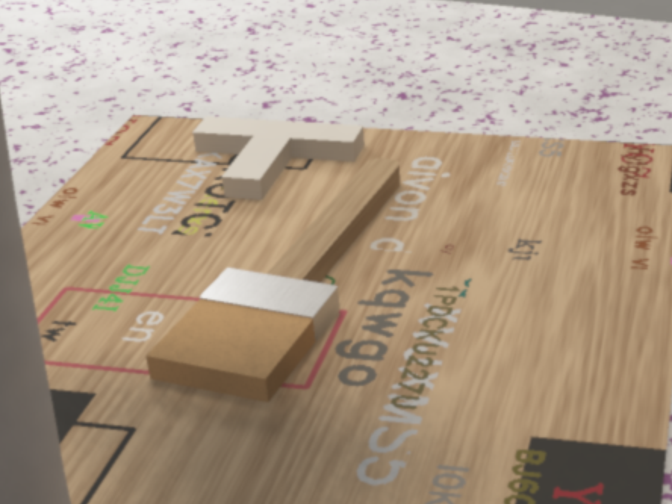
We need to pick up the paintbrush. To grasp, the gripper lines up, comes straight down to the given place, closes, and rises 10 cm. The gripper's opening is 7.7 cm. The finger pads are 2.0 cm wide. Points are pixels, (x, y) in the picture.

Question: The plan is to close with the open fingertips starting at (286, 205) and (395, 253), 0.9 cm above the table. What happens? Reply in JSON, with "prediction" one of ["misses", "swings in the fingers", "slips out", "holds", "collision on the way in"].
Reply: {"prediction": "holds"}
